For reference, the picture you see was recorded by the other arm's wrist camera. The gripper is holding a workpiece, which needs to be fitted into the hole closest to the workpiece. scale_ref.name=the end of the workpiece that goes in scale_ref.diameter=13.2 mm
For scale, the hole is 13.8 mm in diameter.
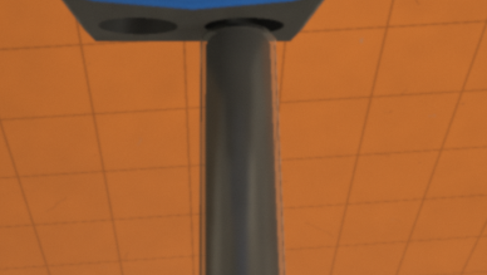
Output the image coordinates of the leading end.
[237, 37]

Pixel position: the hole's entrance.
[244, 26]

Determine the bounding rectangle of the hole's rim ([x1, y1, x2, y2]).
[204, 17, 284, 34]

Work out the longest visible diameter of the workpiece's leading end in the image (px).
68

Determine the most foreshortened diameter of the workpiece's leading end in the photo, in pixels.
28

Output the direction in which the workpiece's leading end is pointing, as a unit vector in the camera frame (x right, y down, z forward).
[0.01, -0.92, 0.39]

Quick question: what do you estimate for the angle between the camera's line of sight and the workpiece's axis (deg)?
65.3

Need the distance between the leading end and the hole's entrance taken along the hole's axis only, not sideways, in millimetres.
1.5

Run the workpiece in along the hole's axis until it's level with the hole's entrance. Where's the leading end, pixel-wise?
[237, 29]

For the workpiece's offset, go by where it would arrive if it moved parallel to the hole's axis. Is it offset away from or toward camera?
Away

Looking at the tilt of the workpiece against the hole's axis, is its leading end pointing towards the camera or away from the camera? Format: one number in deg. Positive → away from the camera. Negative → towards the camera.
13.6
